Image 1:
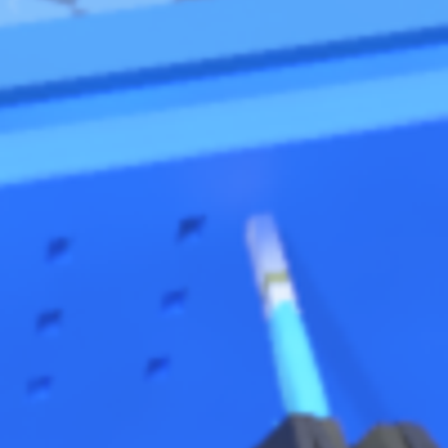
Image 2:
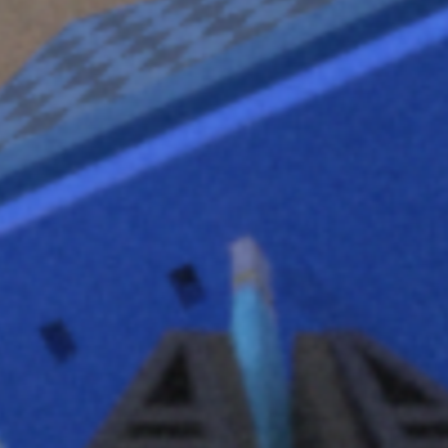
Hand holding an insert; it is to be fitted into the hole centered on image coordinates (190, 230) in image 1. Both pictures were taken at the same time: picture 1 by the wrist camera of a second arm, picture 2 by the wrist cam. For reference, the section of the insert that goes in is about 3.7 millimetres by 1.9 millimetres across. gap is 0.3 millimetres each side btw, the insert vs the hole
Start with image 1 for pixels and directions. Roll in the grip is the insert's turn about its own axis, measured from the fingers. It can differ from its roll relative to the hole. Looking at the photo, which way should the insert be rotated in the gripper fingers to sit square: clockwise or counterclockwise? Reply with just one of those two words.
clockwise
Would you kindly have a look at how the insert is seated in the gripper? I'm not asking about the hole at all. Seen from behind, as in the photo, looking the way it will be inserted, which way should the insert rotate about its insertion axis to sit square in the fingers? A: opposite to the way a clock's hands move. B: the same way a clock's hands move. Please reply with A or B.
B
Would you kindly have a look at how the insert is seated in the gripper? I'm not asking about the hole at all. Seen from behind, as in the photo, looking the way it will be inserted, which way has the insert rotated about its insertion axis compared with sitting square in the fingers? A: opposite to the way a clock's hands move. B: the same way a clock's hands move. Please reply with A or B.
A
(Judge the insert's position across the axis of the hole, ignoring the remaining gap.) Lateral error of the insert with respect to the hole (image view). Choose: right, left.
Right
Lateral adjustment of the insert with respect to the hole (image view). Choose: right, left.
Left
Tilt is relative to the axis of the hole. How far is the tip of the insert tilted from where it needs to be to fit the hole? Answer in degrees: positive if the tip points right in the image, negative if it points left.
+6°
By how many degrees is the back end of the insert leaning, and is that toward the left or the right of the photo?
6°, toward the left.
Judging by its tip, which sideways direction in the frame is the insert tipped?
Right
